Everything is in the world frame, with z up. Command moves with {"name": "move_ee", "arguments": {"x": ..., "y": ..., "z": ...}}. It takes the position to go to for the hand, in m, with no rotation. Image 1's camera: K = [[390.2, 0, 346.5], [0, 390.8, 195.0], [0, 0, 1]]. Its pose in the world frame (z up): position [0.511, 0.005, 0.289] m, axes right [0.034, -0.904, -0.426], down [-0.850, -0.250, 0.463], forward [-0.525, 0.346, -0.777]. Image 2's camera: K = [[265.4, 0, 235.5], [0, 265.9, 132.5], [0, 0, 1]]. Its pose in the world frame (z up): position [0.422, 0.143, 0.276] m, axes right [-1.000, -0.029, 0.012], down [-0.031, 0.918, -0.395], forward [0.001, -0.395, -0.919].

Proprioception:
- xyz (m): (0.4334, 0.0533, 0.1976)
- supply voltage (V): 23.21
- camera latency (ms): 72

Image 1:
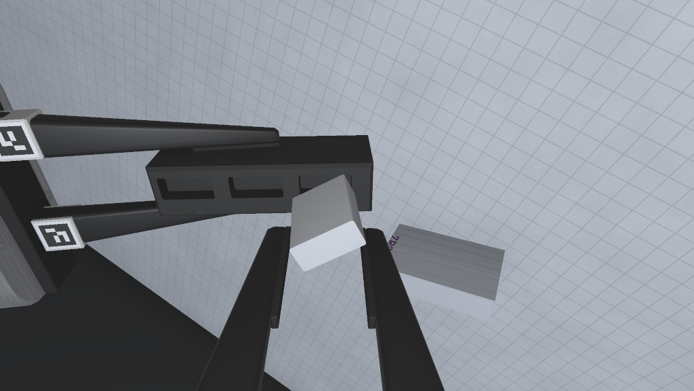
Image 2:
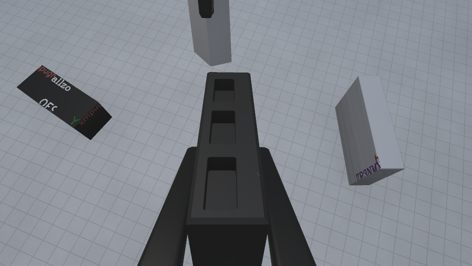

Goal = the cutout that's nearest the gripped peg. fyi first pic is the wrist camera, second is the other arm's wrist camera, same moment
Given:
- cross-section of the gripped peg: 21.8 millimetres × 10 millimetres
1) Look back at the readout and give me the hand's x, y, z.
(0.4334, 0.0533, 0.1976)
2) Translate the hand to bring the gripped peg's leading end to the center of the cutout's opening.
{"name": "move_ee", "arguments": {"x": 0.4280, "y": 0.0608, "z": 0.1820}}
